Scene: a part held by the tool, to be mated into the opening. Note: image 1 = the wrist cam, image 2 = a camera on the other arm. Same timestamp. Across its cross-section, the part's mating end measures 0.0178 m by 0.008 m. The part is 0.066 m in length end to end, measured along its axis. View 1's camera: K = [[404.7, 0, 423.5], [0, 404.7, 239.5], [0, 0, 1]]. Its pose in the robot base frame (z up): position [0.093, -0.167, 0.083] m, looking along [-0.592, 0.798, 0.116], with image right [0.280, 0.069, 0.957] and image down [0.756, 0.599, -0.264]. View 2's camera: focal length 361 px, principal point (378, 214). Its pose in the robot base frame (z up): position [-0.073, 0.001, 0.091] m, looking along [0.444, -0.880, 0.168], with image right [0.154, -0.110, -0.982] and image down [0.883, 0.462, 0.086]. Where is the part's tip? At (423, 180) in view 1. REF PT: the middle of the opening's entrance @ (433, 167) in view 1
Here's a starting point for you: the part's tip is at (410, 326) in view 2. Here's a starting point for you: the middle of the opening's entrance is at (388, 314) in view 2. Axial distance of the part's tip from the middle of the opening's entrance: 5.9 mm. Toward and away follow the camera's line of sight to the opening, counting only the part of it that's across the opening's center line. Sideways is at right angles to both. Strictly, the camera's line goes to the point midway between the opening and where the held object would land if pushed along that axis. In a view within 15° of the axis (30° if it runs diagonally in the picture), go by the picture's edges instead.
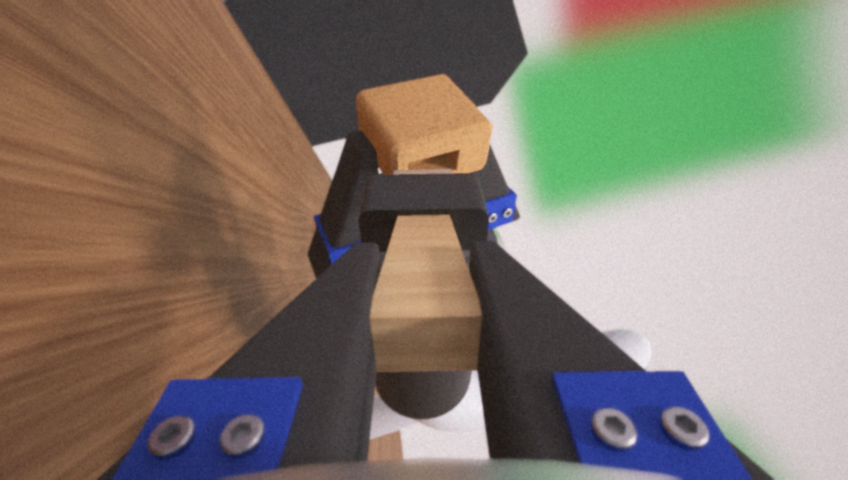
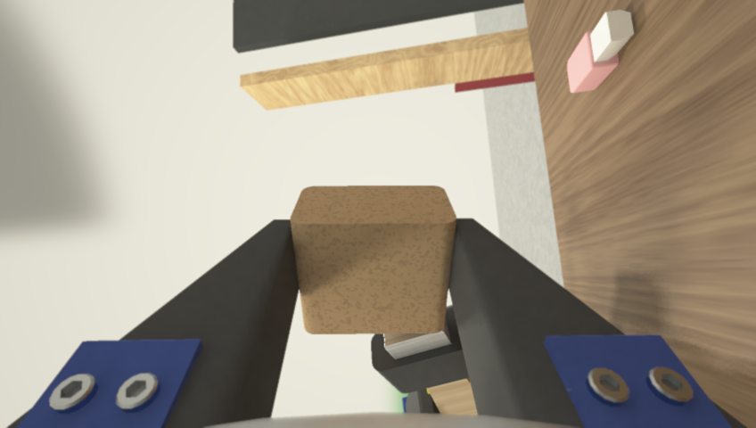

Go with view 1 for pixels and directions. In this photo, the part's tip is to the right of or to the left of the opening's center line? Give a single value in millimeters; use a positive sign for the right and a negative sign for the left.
-5
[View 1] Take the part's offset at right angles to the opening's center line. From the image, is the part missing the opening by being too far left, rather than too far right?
Yes
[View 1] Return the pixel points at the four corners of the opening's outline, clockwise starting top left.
(407, 163), (459, 150), (456, 170), (407, 184)
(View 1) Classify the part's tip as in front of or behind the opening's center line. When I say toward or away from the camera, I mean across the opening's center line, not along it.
in front
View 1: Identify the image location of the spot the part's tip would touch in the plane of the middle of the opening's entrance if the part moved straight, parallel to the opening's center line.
(415, 169)
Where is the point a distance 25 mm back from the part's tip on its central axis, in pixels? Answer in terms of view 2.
(437, 360)
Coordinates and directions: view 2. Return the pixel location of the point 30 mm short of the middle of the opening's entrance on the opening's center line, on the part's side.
(387, 385)
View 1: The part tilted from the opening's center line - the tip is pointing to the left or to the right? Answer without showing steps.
right
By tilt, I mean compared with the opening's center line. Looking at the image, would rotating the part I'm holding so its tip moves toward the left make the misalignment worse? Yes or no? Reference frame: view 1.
No
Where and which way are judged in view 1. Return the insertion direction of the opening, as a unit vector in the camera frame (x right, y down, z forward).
[-0.43, -0.71, 0.57]
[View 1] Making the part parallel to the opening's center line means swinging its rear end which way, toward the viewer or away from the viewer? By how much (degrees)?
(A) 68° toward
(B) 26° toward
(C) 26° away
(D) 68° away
C
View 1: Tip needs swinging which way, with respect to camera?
Toward the camera.
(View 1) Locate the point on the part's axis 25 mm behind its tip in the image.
(423, 224)
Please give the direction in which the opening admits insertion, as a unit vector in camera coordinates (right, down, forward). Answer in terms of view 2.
[0.00, -0.89, -0.46]
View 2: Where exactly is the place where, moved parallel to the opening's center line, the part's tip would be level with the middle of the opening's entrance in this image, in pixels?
(411, 310)
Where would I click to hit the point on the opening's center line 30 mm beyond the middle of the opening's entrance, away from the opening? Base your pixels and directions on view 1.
(478, 230)
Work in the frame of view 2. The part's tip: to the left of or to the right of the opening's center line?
right
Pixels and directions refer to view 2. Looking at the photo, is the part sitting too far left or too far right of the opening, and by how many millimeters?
Too far right, 6 mm
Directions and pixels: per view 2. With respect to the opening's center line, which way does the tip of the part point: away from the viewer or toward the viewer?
toward
